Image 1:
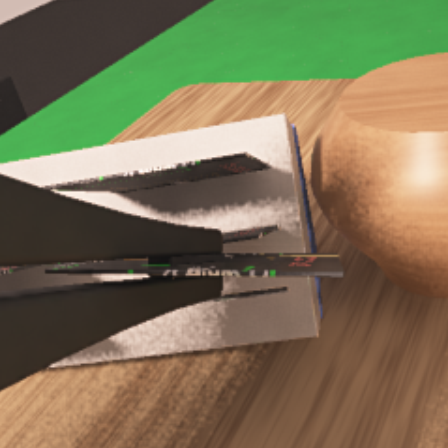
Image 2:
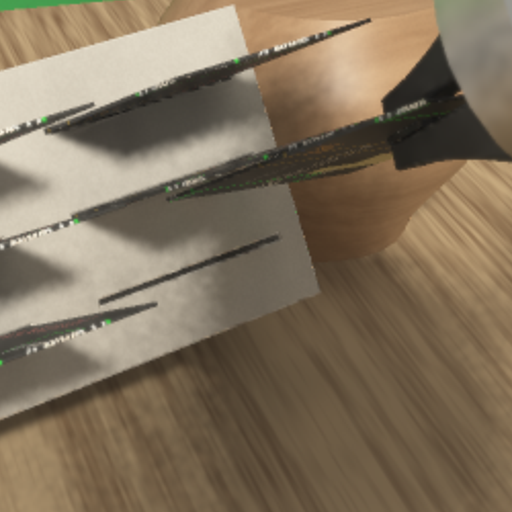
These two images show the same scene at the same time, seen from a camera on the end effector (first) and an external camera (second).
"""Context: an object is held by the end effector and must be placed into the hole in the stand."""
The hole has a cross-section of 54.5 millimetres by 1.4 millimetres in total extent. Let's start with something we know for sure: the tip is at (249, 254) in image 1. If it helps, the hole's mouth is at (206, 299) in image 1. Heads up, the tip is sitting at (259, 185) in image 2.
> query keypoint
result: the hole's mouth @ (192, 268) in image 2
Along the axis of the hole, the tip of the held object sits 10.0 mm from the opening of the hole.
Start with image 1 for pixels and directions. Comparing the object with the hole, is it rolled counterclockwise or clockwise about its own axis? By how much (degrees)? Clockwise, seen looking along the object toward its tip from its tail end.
clockwise, 8 degrees
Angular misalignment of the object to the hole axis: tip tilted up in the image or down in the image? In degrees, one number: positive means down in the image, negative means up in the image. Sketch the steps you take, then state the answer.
Tip at (249, 254)
50 mm back along its center line: (222, 262)
If it were straight, that would be at (221, 272)
The difference has a component of 10.3 px up in the image
At about 4.27 px/mm, that's 10.3 / 4.27 = 2.4 mm
Its tail end leans asin(2.4 / 50) = 3° that way, so its tip points down in the image
Final answer: 3
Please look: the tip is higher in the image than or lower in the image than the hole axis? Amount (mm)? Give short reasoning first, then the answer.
Tip at (249, 254), hole at (206, 299)
Gap along the axis ≈ 10.0 mm
Pushed straight in, it lands at (253, 251)
Its miss has a component of 48.6 px up in the image
Scale that way ≈ 3.0 px/mm
Offset = 48.6 / 3.0 = 16.2 mm
Final answer: higher, 16.2 mm
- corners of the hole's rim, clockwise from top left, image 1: (131, 307), (284, 287), (285, 291), (132, 311)
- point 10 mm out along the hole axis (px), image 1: (200, 304)
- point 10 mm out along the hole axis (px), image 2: (217, 263)
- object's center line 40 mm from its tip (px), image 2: (371, 145)
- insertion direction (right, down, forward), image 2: [-0.46, 0.04, 0.89]
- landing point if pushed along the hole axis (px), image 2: (234, 192)
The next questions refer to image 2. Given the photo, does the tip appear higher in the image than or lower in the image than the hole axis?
higher
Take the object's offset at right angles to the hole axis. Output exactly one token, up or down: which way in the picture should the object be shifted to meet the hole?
down
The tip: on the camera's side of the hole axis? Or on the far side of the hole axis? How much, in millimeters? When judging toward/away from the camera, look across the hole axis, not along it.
far side, 16.9 mm
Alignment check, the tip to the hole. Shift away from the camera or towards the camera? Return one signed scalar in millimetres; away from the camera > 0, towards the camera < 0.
-16.9
